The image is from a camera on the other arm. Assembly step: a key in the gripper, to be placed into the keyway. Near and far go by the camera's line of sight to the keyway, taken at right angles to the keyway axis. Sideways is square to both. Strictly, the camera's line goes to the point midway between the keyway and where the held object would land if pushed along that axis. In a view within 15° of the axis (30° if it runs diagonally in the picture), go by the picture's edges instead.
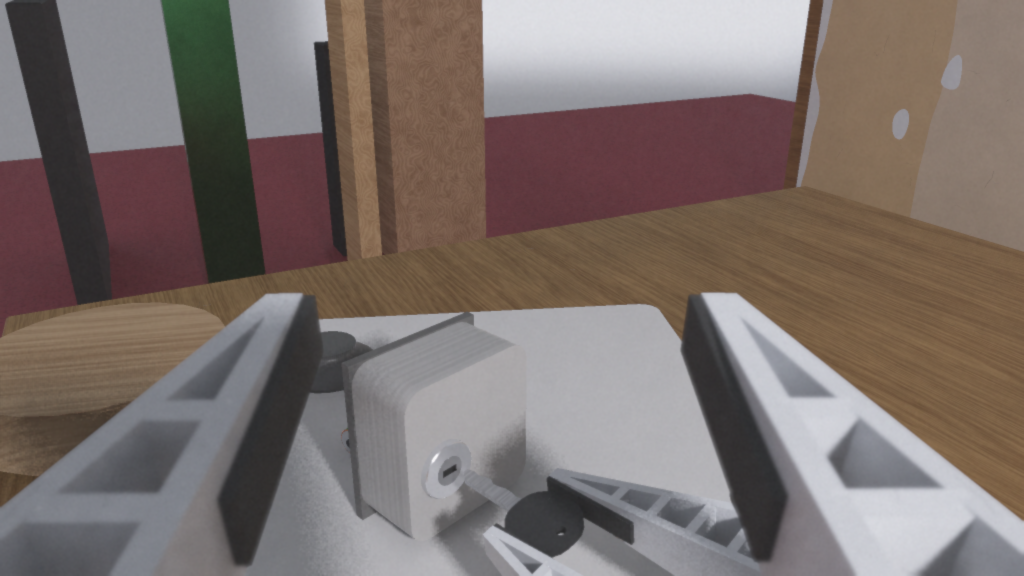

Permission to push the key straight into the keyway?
Not yet. Turn the key 9° clockwise, as seen from its tail end. Move the key 0.3 cm toward the bottom of the picture and 0.3 cm away from the viewer. Then push it straight in.
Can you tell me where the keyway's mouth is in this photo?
(449, 470)
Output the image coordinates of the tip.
(466, 472)
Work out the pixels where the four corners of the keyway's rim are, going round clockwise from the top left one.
(442, 471), (456, 463), (456, 470), (443, 478)
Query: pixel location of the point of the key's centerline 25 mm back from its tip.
(511, 502)
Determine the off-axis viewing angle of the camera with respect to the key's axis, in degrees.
52°
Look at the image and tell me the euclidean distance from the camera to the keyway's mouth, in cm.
31.0 cm
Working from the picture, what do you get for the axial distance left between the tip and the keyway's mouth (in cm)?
1.0 cm
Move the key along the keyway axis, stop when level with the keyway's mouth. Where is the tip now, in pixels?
(449, 462)
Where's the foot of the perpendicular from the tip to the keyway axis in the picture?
(466, 481)
